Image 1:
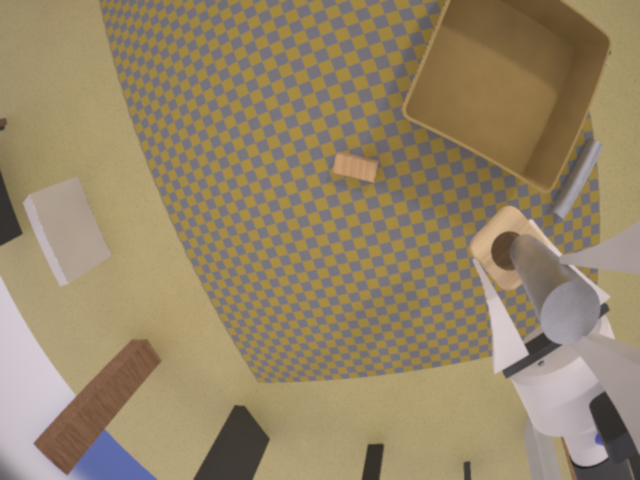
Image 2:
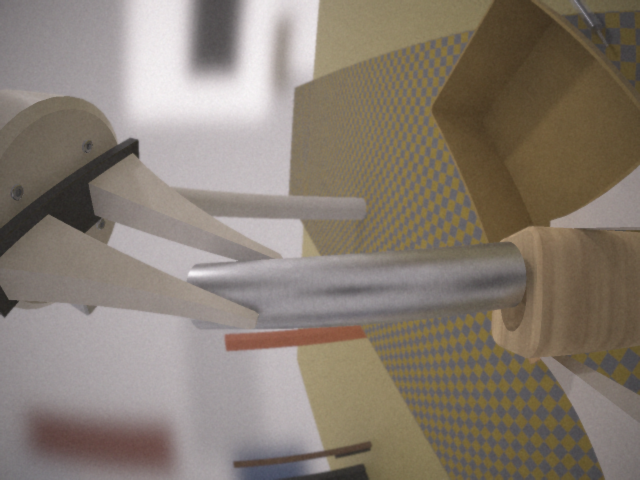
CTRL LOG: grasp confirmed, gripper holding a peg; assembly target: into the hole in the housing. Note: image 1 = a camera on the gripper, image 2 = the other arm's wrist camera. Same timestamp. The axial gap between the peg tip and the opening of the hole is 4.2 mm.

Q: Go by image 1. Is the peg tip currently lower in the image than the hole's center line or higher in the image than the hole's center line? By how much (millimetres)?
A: 0.3 mm lower
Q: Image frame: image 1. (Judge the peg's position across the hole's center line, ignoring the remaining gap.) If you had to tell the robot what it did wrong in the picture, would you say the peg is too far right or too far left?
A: I'd say it's too far right.
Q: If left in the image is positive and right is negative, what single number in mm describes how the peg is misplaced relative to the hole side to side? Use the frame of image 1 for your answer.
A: -9.7 mm
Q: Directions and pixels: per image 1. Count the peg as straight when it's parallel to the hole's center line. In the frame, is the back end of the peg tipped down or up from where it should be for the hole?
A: down
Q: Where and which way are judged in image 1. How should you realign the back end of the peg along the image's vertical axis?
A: Tilt it up
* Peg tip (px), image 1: (526, 251)
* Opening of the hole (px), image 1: (509, 251)
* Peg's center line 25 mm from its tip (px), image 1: (533, 261)
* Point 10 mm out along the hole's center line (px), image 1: (511, 251)
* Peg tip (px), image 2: (509, 274)
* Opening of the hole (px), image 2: (512, 296)
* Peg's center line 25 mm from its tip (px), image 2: (435, 282)
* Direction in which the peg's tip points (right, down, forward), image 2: [1.00, -0.07, -0.07]
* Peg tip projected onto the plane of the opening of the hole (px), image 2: (520, 274)
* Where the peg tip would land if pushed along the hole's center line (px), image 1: (524, 251)
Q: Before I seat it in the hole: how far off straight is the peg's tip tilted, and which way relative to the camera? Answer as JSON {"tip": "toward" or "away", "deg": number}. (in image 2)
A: {"tip": "away", "deg": 7}
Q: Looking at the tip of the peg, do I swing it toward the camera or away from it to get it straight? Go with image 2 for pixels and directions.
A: Toward
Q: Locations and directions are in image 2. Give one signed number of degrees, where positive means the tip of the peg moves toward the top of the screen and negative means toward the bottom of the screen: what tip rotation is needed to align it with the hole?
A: -7
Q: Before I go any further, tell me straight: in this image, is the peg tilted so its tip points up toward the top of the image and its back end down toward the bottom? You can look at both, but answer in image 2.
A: Yes
